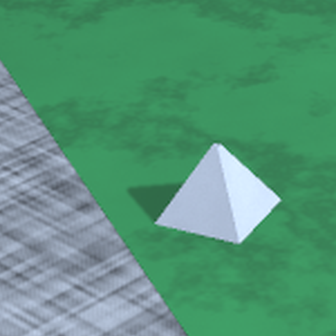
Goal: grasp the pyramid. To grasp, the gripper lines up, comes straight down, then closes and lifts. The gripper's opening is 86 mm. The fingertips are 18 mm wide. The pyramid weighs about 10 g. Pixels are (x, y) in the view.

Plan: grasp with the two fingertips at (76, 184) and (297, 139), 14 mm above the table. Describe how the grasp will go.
It slips out of the fingers as they lift.
